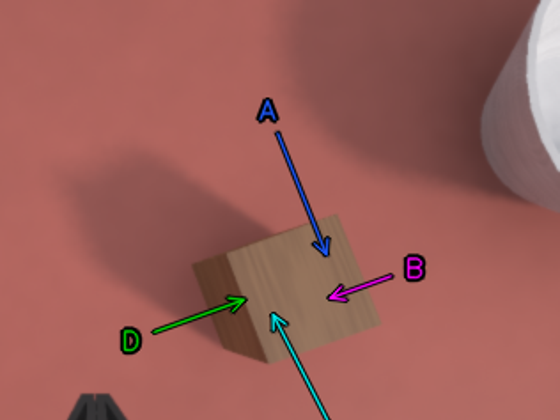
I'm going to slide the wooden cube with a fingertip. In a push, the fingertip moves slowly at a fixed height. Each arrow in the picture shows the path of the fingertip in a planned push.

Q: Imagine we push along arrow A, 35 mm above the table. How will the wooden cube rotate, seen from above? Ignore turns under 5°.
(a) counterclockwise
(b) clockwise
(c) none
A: b
